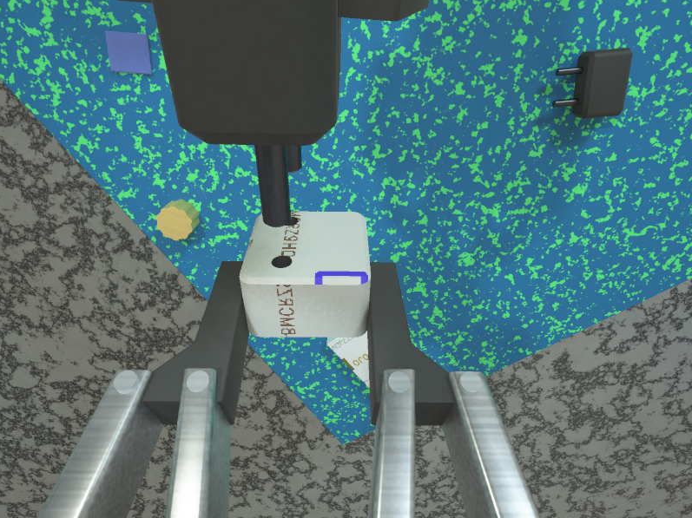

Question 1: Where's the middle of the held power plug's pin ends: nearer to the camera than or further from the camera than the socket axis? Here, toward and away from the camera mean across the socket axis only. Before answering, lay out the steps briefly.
Tip at [284, 192], socket at [285, 239]
Gap along the axis ≈ 28.9 mm
Pushed straight in, it lands at [294, 313]
Its miss has a component of 72.8 px nearer to the camera
Scale that way ≈ 2.61 px/mm
Offset = 72.8 / 2.61 = 27.9 mm
=> nearer
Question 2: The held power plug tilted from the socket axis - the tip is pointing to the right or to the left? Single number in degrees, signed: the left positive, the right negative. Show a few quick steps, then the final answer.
Tip at [284, 192]
20 mm back along its center line: [275, 70]
If it were straight, that would be at [275, 70]
The difference has a component of 0.2 px to the right
At about 6.91 px/mm, that's 0.2 / 6.91 = 0.0 mm
Its rear end leans asin(0.0 / 20) = 0° that way
=> 0
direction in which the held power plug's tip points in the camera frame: [-0.01, 0.81, 0.59]
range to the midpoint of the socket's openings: 11.5 cm
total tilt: 0 deg
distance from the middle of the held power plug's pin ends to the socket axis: 27.9 mm
